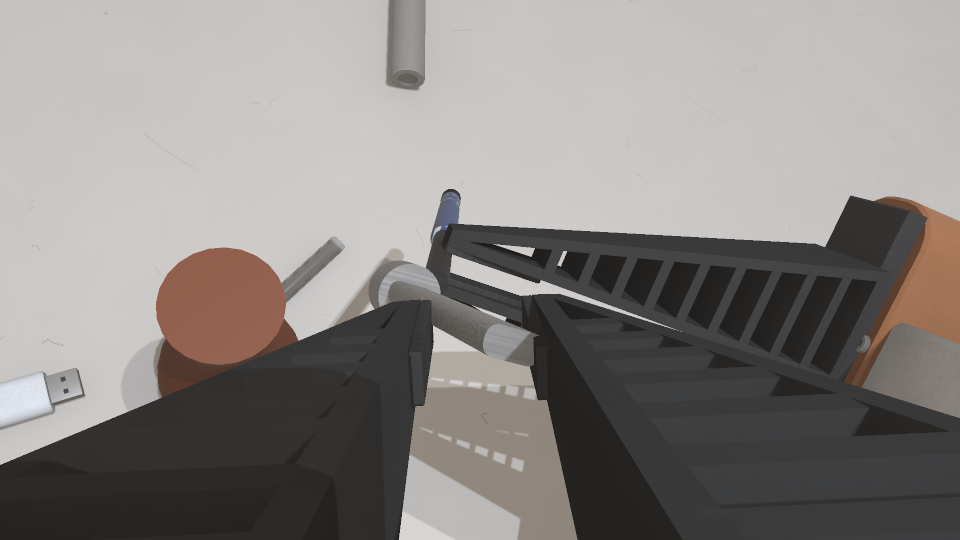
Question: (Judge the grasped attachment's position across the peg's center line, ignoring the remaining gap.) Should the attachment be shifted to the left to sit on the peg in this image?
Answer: No

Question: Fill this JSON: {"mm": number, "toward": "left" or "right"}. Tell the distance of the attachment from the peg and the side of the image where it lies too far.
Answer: {"mm": 7.1, "toward": "left"}

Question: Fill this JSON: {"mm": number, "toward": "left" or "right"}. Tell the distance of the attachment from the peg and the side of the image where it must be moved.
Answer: {"mm": 7.1, "toward": "right"}

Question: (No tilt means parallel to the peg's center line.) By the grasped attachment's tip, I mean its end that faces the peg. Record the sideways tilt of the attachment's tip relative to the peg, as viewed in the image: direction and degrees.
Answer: Left, 19°

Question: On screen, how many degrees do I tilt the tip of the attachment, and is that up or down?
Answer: 7°, up

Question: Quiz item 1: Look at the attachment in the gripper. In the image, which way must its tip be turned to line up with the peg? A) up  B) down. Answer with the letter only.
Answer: A
